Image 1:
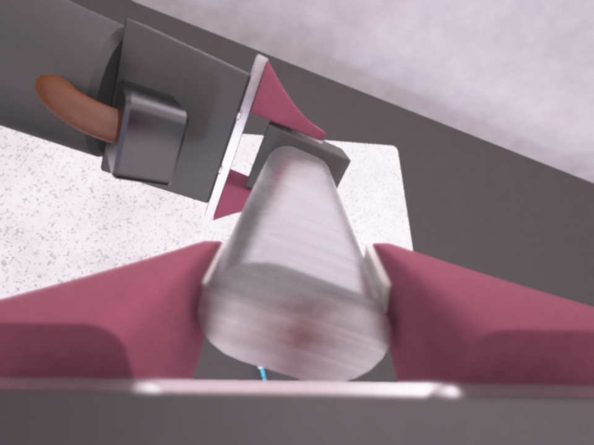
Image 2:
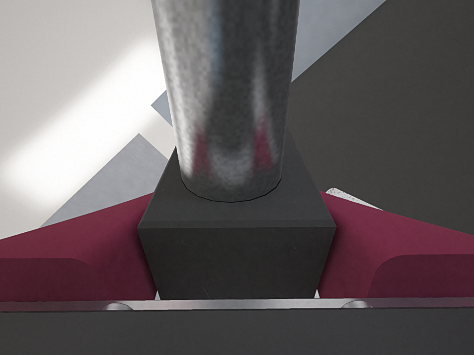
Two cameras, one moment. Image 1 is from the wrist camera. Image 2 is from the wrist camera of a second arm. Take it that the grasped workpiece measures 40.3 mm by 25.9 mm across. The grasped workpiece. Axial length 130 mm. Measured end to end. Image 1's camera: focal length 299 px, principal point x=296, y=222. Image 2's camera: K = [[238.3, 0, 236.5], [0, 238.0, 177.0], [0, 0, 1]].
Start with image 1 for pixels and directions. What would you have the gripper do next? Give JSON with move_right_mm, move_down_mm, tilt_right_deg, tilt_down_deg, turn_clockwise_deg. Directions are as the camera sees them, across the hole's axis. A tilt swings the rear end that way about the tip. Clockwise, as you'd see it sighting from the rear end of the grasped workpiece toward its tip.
{"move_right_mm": 0.1, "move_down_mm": 0.1, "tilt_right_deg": 1, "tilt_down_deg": 1, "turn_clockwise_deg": 0}
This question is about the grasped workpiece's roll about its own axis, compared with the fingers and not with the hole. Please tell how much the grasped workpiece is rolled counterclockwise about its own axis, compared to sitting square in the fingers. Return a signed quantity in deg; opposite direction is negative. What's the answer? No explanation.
-22.5
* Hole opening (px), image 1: x=298, y=172
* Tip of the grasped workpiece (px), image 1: x=298, y=172
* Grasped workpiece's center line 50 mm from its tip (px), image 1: x=297, y=199
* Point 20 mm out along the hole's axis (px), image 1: x=298, y=181
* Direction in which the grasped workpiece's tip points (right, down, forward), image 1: [0.01, -0.40, 0.92]
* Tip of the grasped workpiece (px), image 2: x=231, y=156
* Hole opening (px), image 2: x=231, y=158
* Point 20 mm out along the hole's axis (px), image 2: x=230, y=86
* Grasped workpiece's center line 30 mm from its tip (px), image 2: x=228, y=37
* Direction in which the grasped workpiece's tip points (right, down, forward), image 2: [0.01, 0.83, 0.56]
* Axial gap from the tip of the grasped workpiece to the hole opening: 0.4 mm
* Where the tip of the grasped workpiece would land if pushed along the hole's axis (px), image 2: x=231, y=158
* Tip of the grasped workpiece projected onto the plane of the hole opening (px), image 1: x=298, y=172
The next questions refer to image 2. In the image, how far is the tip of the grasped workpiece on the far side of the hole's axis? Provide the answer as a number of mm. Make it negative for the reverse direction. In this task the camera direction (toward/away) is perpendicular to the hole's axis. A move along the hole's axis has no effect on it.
-0.2
